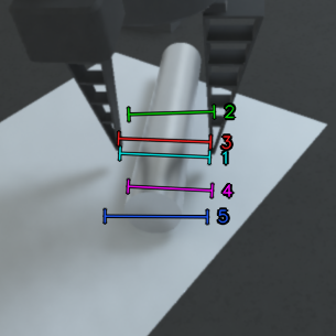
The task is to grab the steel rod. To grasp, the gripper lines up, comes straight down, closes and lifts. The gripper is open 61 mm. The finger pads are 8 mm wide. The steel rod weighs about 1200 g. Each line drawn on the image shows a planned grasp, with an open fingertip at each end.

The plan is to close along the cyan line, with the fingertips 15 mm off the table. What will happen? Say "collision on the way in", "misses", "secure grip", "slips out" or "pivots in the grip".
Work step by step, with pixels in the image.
Open fingertips: (119, 153) and (209, 157)
Way in: clear.
The fingers overlap it by 18 mm from their tips.
Width at the pads: 33 mm
Once gripped, the pads press on it head-on.
Weight: about 1200 g
Center of mass: (169, 121), 36 mm horizontally from the middle of where it's gripped
That's more twist than the pads can resist.
Answer: pivots in the grip
